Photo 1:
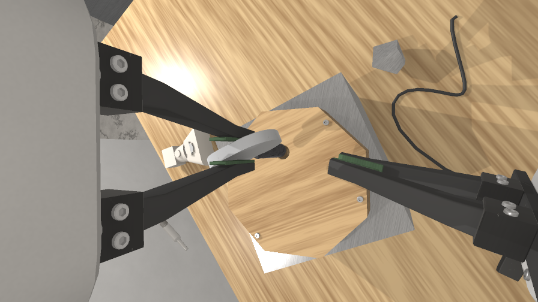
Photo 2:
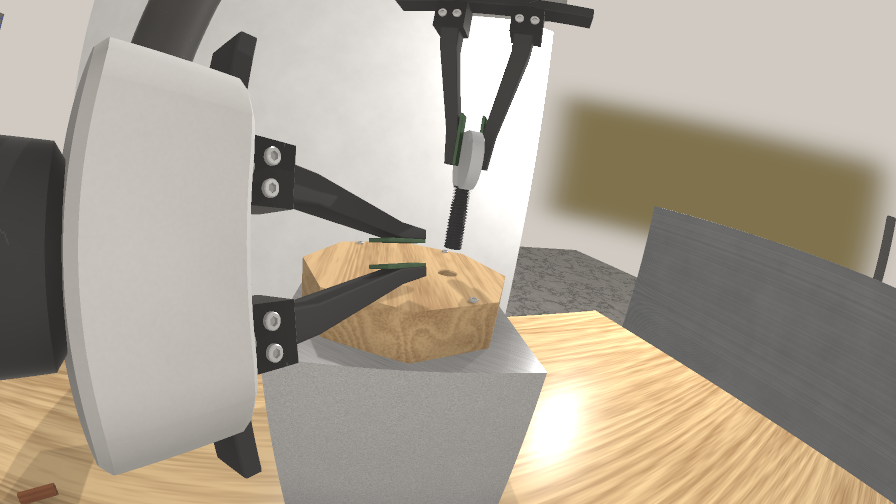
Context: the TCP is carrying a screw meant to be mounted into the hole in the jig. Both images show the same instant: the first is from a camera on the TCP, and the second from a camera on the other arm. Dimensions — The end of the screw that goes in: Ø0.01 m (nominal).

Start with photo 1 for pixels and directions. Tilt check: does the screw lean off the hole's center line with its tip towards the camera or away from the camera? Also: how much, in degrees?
Towards, 3 deg

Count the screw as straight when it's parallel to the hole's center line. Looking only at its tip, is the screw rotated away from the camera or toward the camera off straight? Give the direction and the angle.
Toward the camera, 3°

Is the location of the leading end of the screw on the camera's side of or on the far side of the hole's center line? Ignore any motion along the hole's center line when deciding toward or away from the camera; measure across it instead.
Camera's side

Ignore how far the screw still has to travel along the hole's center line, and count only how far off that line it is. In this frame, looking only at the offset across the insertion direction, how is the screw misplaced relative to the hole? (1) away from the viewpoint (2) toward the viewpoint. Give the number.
2
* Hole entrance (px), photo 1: (282, 152)
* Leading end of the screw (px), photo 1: (279, 150)
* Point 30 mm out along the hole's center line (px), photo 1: (266, 152)
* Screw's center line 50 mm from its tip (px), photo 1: (241, 150)
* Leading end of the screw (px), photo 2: (452, 247)
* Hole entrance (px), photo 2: (447, 272)
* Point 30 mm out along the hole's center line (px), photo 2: (455, 220)
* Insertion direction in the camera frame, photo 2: [-0.15, 0.96, 0.25]
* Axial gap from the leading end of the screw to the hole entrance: 15.8 mm
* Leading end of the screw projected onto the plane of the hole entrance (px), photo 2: (448, 275)
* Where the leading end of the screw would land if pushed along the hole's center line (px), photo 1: (287, 150)
